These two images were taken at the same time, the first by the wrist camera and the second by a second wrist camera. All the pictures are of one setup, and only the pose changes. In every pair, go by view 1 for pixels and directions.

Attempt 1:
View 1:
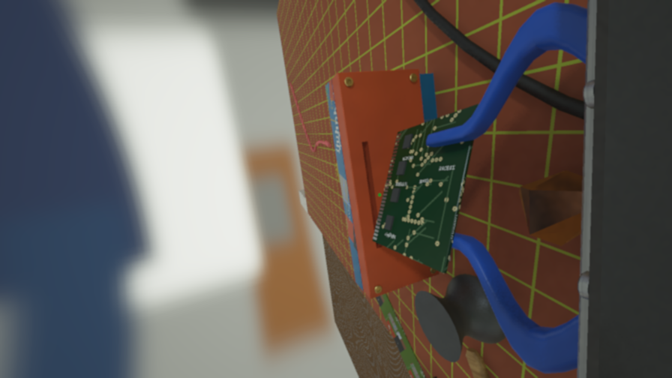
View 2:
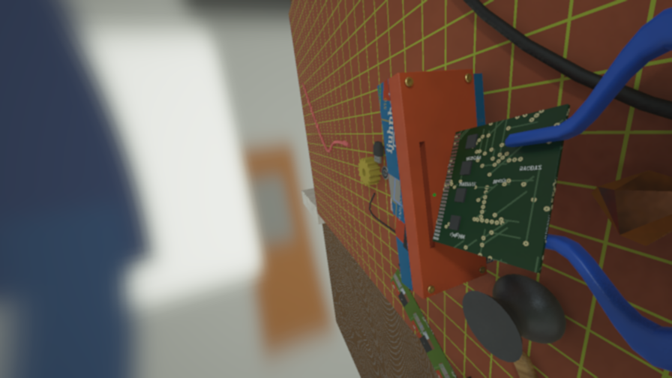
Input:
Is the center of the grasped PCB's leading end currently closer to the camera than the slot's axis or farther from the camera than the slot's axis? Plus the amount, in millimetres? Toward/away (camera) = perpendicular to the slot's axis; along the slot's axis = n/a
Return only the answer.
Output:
Farther, 2 mm

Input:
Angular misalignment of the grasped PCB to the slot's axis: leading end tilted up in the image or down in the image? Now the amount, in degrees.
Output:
Down, 5°

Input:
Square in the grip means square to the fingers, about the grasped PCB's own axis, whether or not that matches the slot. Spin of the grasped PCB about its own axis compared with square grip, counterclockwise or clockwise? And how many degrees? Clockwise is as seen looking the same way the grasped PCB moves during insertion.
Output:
Clockwise, 14°

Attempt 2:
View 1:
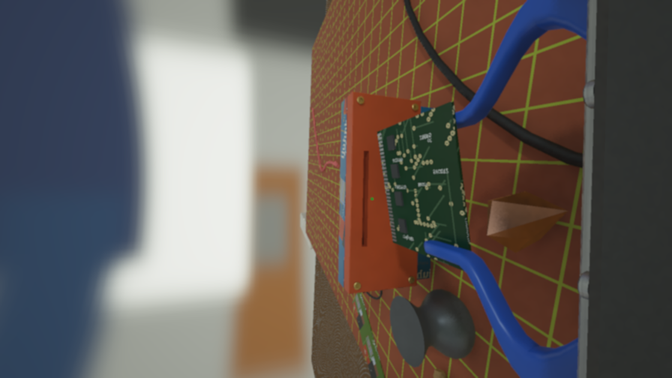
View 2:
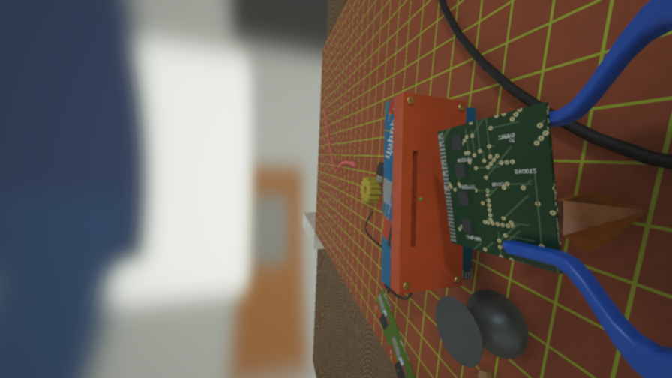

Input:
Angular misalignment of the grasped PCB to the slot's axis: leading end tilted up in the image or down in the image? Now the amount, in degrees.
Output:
0°

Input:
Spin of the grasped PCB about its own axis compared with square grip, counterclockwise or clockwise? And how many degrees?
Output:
Counterclockwise, 11°

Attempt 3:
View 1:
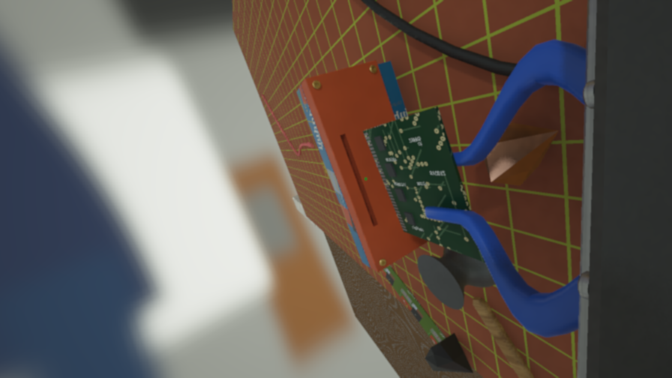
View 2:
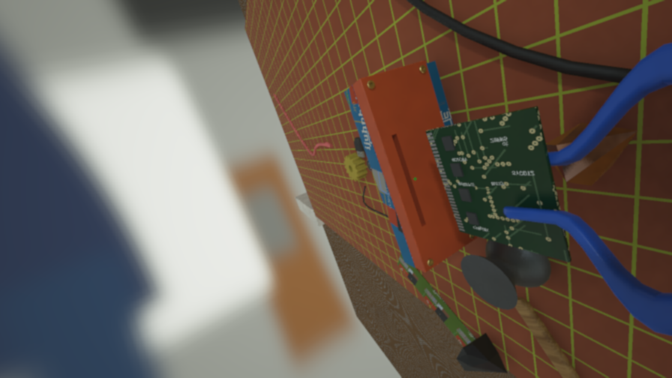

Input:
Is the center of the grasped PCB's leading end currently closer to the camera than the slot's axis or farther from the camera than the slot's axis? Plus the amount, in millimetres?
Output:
Farther, 3 mm

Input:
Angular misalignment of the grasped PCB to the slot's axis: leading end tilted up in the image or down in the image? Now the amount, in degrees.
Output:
Up, 3°

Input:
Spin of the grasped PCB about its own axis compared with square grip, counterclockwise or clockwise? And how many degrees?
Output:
Counterclockwise, 28°
